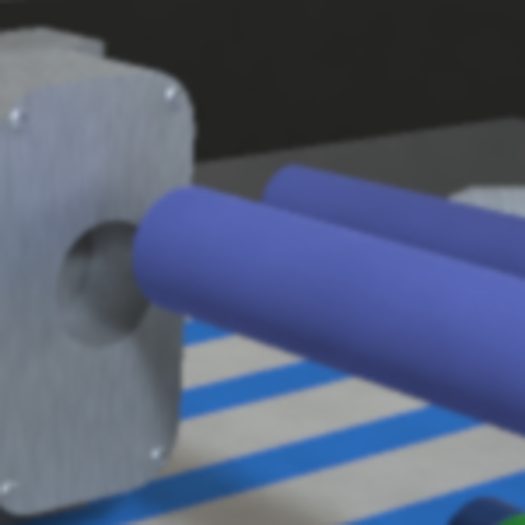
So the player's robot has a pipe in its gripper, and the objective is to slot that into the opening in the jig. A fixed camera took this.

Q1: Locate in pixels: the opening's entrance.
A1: (106, 284)
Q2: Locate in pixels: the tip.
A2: (184, 248)
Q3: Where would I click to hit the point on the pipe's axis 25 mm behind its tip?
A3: (270, 276)
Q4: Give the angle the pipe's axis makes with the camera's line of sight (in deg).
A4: 39.0
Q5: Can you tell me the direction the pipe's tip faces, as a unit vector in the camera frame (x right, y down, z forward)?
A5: [-0.47, -0.21, 0.86]
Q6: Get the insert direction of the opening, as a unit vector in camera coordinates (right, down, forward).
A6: [-0.54, -0.23, 0.81]
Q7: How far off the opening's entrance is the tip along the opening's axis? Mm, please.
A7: 10.2 mm
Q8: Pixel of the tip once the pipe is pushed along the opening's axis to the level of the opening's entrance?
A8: (147, 237)
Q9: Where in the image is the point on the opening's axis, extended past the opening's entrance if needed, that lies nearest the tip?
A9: (142, 296)
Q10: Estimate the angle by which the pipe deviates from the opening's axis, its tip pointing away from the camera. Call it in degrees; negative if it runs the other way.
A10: 5.0
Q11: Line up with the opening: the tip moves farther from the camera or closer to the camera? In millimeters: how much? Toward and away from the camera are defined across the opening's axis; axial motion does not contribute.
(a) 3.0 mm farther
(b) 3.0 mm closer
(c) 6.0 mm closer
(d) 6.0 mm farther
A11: c
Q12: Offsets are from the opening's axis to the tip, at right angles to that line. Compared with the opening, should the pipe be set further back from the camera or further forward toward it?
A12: Further forward
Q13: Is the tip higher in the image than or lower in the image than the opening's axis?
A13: higher
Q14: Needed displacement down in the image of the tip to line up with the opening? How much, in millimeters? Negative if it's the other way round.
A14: 10.8
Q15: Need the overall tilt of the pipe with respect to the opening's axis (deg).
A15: 5.0
